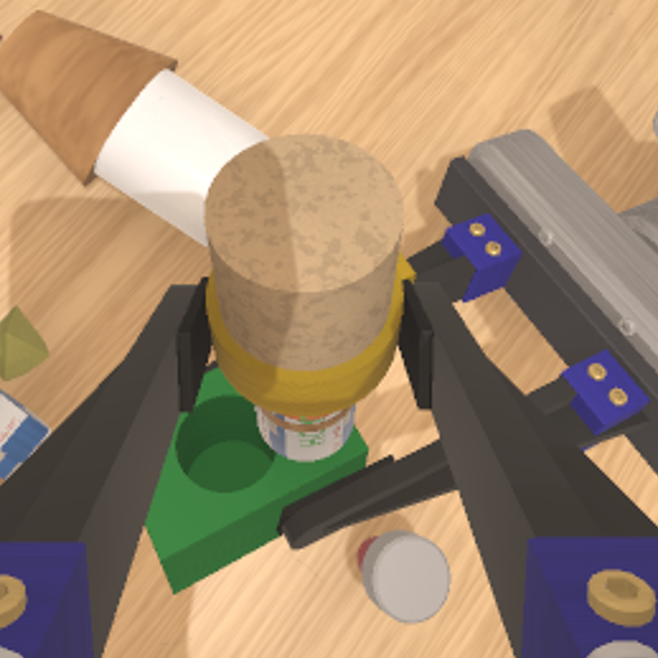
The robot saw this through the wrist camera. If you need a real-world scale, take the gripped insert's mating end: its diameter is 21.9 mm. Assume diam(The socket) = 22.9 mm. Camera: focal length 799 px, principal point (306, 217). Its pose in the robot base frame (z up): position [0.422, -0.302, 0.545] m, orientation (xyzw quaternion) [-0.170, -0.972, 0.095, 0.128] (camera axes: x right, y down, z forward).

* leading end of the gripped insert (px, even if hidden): (305, 415)
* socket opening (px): (226, 442)
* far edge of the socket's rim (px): (227, 395)
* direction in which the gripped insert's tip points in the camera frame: [0.00, 0.60, 0.80]
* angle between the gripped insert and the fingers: 49°
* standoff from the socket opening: 4 mm
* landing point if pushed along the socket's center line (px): (305, 422)

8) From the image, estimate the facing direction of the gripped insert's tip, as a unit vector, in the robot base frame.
[-0.04, 0.44, -0.89]

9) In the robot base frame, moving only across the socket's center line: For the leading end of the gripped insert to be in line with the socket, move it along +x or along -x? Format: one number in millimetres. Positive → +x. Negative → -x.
+18

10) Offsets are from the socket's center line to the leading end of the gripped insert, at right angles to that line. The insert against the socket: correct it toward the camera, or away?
toward the camera

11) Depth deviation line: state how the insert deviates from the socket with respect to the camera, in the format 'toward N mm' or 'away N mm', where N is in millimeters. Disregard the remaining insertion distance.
away 4 mm

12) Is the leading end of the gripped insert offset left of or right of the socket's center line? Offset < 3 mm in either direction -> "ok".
right

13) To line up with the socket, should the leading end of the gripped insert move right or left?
left

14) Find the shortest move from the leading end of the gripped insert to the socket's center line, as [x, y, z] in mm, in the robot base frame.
[18.0, -2.4, -1.2]

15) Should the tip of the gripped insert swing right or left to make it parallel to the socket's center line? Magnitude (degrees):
2° left

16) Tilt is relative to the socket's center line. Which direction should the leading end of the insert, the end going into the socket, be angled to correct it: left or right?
left

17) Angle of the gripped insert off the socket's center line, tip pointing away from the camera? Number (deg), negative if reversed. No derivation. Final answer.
+1
